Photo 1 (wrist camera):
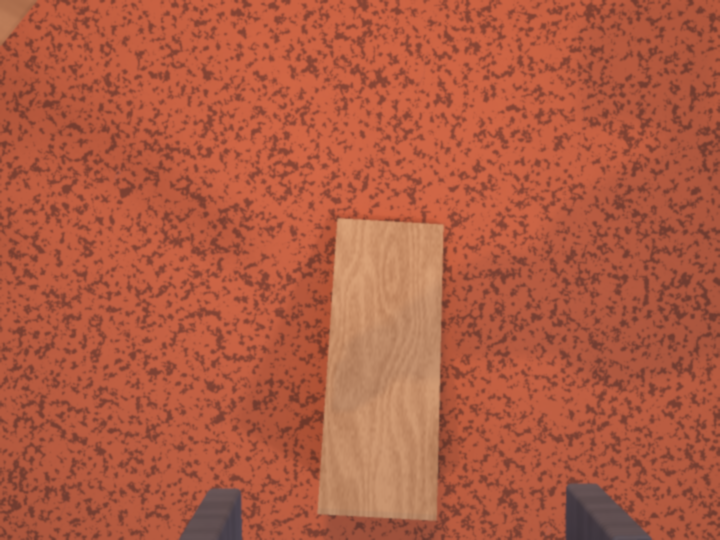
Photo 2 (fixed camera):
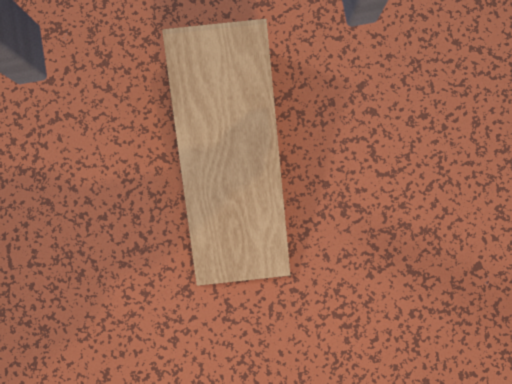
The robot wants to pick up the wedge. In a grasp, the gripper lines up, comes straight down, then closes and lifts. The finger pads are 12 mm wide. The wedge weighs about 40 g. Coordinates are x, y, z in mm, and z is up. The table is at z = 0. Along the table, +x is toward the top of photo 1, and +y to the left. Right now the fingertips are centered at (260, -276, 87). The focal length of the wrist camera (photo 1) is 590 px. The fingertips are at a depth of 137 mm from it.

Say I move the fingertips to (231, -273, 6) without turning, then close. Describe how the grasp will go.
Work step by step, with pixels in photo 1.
Open fingertips: (277, 494) and (479, 491)
Their height above the table: 6 mm
Way in: clear.
The fingers overlap it by 24 mm from their tips.
Width at the pads: 39 mm
Once gripped, the pads press on it head-on.
Weight: about 40 g
Center of mass: (381, 394), 35 mm horizontally from the middle of where it's gripped
The pads can hold that.
Answer: It's held firmly, and lifts cleanly.

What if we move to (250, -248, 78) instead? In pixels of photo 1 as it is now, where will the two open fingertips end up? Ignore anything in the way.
(133, 538) and (436, 533)

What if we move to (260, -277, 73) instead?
(254, 494) and (548, 489)

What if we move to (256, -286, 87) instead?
(283, 531) and (606, 527)

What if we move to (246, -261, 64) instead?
(203, 527) and (480, 523)

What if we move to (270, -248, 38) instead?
(182, 415) and (421, 412)

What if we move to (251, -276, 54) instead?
(264, 494) and (524, 490)

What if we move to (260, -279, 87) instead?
(254, 515) and (577, 510)
